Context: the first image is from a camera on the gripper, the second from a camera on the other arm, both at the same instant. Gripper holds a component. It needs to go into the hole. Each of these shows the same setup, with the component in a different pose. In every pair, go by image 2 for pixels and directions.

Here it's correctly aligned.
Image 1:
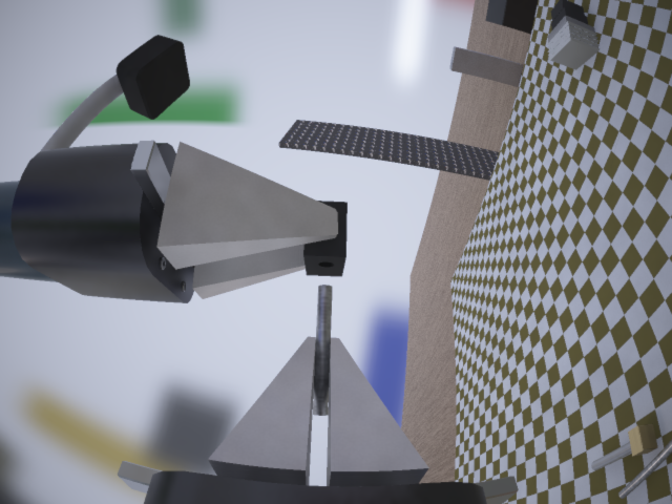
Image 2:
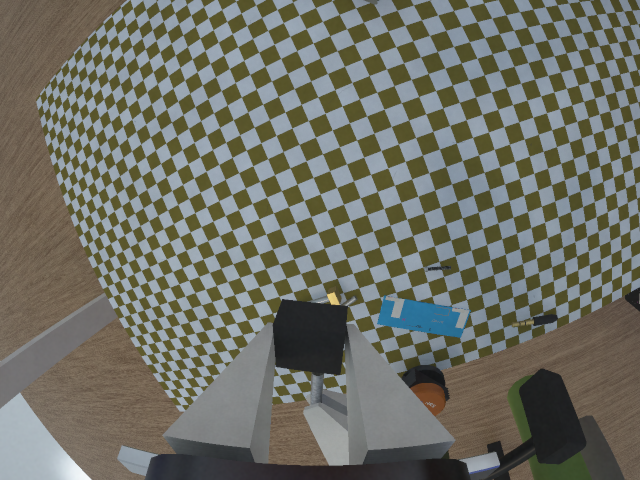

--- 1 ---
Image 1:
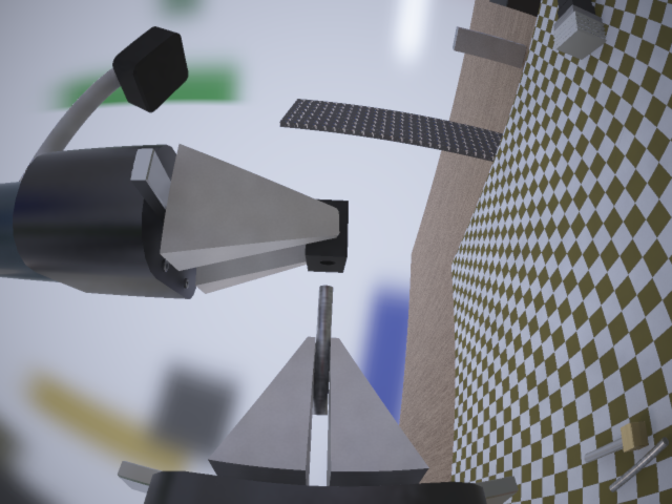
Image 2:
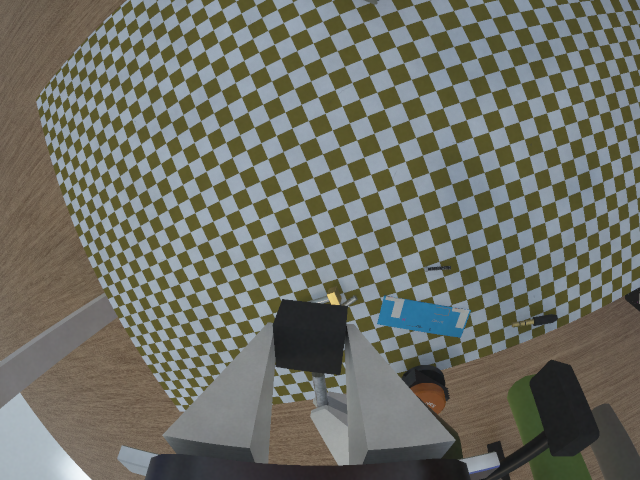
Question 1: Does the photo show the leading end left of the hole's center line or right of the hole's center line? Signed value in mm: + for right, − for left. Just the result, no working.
0.1
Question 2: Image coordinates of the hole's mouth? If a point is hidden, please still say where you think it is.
(318, 357)
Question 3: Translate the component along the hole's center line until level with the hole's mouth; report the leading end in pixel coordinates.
(318, 357)
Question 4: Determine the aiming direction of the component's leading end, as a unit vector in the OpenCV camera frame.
[-0.10, -0.90, -0.41]

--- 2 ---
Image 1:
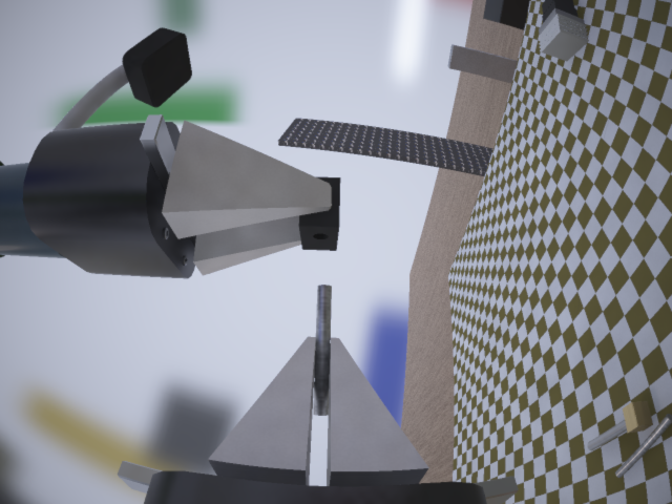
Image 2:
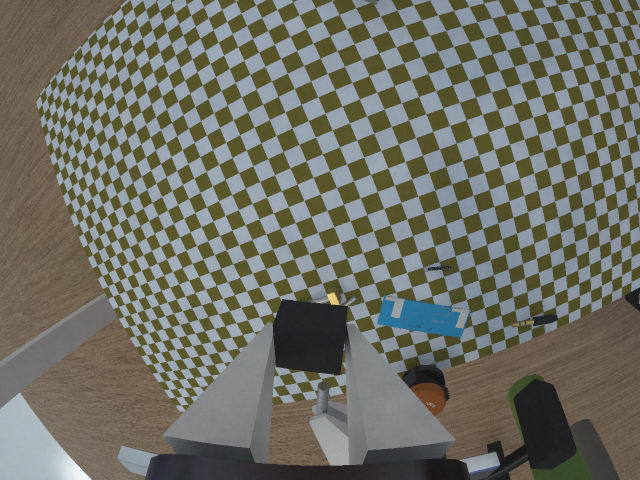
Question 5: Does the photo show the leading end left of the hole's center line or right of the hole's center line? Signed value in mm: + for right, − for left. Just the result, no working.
3.3
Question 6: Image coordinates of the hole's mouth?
(318, 357)
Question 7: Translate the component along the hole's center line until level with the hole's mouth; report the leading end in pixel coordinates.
(326, 354)
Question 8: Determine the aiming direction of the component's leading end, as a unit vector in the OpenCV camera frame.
[0.03, -0.89, -0.45]

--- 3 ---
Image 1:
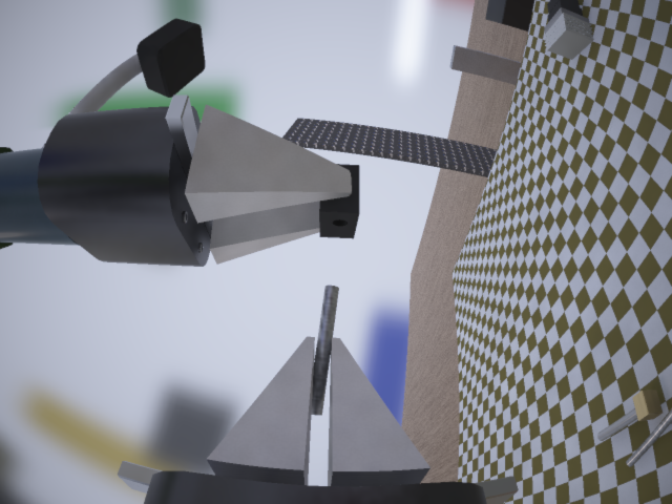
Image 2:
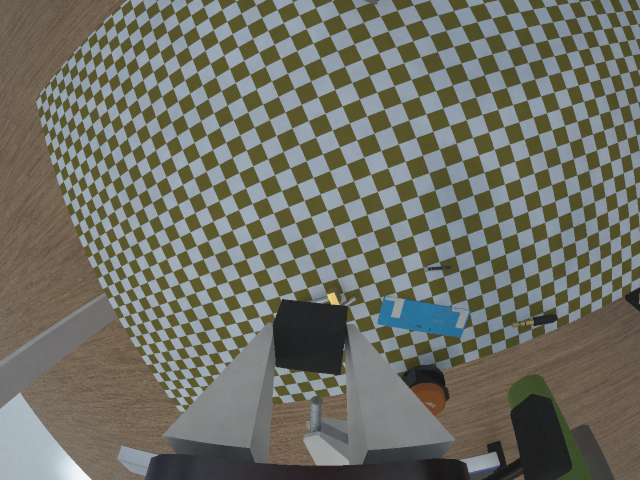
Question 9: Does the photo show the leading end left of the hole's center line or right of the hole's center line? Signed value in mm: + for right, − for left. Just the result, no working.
0.3
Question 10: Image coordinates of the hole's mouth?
(318, 357)
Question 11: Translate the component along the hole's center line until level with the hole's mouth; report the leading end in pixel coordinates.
(319, 361)
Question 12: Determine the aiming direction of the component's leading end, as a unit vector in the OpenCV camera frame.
[0.03, -0.93, -0.35]

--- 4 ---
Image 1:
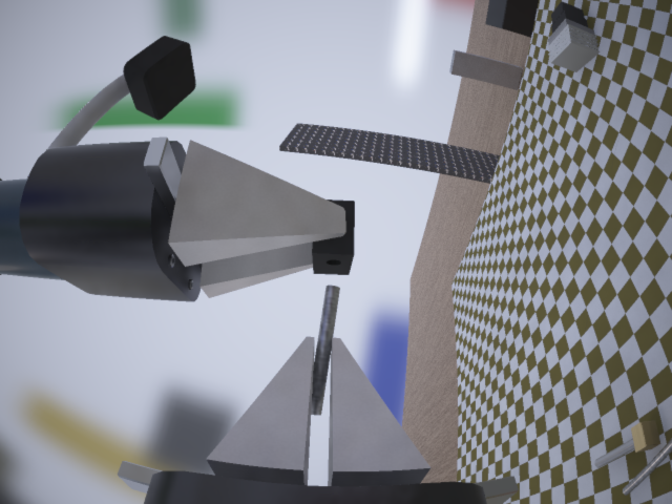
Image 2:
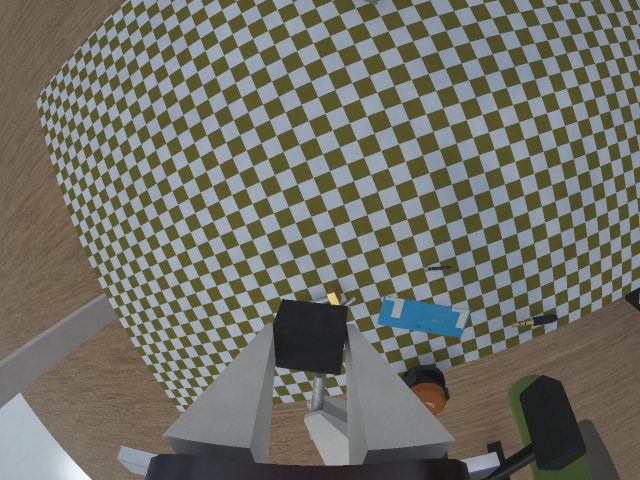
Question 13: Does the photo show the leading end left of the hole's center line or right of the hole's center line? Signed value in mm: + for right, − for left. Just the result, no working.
1.2
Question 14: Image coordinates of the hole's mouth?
(318, 357)
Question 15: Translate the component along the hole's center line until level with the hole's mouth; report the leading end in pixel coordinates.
(321, 357)
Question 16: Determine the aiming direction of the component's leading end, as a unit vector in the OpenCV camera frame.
[0.06, -0.94, -0.34]
